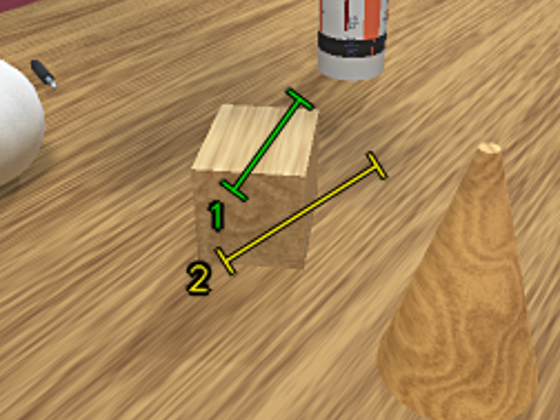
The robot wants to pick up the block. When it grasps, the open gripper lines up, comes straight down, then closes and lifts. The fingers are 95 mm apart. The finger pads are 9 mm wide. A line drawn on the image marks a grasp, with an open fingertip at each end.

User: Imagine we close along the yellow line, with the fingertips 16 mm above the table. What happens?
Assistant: It slips out as the fingers close.
